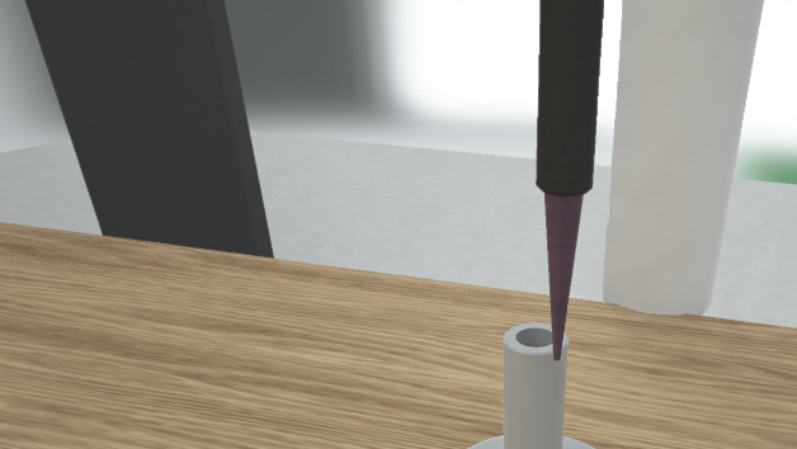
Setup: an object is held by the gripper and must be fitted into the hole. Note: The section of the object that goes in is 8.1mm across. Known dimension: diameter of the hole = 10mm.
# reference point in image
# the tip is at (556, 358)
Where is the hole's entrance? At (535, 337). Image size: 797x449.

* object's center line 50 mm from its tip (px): (566, 136)
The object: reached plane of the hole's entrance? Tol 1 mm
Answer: yes
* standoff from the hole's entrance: 0.2 mm
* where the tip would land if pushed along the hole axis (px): (556, 359)
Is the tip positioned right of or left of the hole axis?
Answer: right
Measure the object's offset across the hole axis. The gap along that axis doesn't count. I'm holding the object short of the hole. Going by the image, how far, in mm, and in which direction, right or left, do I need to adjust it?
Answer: 5.2 mm, left
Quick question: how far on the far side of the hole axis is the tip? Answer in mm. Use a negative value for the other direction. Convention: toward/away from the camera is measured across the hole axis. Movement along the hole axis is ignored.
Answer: -10.3
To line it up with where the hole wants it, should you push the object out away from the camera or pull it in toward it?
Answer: Push out
